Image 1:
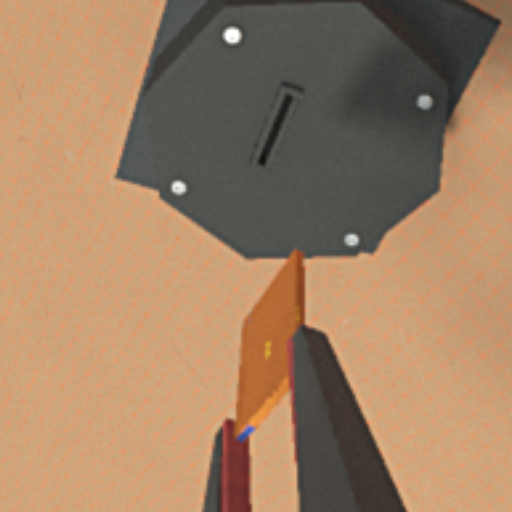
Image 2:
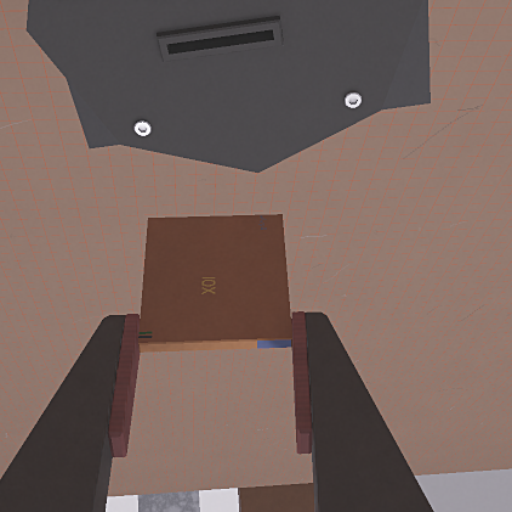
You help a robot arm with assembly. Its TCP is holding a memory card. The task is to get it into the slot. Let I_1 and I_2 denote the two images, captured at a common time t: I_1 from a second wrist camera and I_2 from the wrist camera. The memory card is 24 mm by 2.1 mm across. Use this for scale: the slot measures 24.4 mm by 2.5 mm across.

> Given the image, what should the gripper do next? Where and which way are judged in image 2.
Roll the memory card 8° counterclockwise, as seen from its tail end. Then push it straight in.
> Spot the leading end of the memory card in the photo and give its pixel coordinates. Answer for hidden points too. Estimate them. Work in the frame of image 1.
(272, 288)
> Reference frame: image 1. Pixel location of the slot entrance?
(275, 130)
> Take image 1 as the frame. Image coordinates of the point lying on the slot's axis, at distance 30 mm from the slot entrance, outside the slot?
(273, 192)
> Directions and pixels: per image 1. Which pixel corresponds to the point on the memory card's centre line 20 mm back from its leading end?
(269, 359)
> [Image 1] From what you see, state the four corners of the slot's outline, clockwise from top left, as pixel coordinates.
(285, 93), (294, 96), (264, 166), (256, 164)
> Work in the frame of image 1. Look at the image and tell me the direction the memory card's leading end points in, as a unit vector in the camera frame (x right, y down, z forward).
[0.07, -0.66, 0.75]
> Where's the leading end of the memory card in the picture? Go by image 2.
(215, 220)
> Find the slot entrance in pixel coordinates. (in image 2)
(220, 42)
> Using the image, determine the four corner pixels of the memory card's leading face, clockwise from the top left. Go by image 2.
(147, 217), (282, 213), (282, 222), (149, 226)
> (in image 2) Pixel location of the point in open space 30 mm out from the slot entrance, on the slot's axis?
(218, 113)
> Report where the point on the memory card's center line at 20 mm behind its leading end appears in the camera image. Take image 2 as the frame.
(215, 294)
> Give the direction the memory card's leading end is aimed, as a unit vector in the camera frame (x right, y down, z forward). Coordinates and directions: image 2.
[-0.06, -0.72, 0.69]
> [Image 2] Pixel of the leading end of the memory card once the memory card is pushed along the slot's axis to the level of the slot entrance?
(220, 41)
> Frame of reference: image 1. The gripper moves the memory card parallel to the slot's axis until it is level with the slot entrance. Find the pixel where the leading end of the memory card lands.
(275, 130)
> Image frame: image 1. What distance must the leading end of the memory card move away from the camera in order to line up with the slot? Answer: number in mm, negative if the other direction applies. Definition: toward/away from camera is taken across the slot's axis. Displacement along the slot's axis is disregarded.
0
